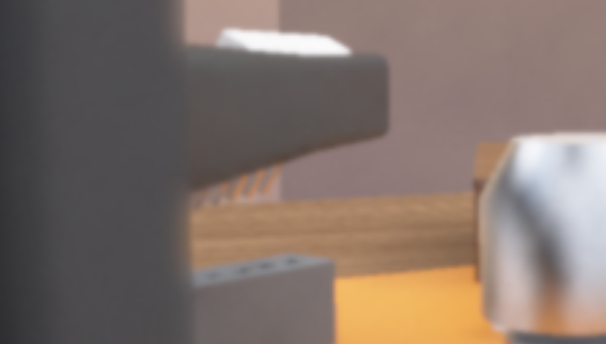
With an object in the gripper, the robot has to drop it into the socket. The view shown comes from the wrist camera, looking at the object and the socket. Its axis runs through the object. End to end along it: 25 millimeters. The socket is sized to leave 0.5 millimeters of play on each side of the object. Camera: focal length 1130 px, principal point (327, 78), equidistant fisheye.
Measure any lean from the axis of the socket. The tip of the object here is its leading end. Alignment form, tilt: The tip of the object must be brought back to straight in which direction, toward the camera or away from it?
The tip must be brought back 15° toward the camera.
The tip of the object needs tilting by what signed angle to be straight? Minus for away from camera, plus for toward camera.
+15°
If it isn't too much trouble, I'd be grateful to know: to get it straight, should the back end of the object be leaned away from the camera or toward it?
Away
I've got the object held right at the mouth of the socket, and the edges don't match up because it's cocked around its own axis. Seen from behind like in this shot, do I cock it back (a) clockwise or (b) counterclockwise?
a
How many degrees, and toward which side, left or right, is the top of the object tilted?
26 degrees, right
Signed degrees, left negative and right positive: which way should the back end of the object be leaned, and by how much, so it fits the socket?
-26°
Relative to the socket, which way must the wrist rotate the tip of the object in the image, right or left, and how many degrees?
Right, 26 degrees
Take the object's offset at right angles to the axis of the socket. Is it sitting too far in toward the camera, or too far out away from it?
Too far in toward the camera
